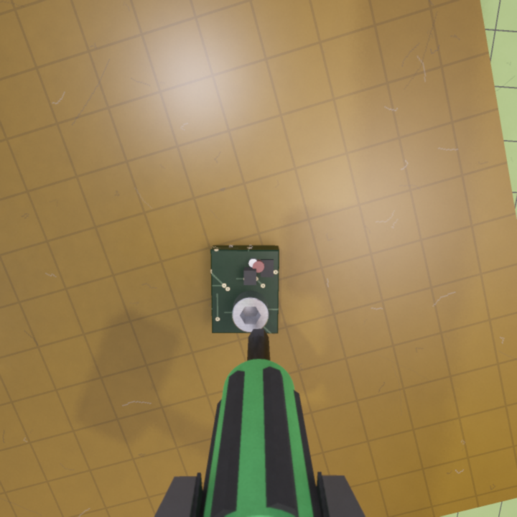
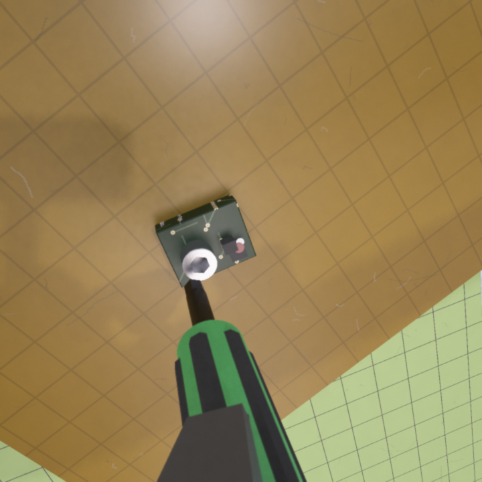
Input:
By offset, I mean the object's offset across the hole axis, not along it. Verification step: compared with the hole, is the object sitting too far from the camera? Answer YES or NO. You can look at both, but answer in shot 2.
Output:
YES

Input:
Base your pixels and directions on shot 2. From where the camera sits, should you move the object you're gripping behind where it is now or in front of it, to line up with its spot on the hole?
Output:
In front

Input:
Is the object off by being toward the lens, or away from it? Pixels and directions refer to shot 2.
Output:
Away from the lens, 4.4 mm.

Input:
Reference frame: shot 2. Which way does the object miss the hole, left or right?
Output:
left

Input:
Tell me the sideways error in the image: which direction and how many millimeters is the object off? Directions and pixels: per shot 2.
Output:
Left, 5.7 mm
